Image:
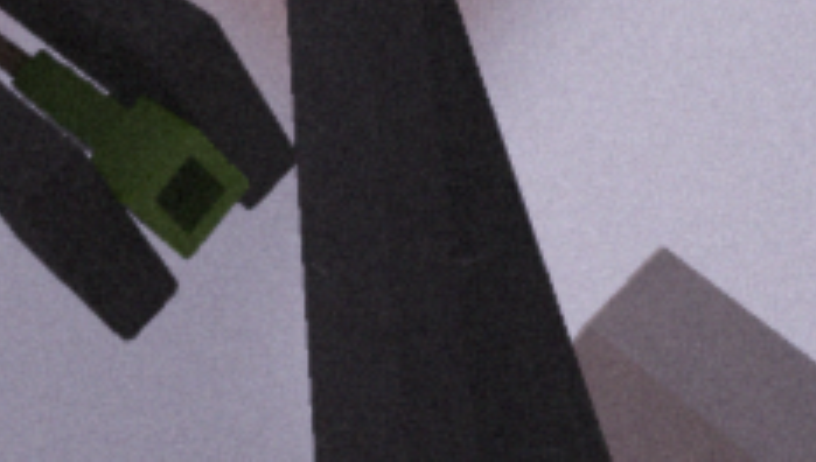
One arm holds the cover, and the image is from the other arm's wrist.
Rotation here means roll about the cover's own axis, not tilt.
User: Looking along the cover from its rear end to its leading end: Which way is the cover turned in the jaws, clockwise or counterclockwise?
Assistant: Clockwise
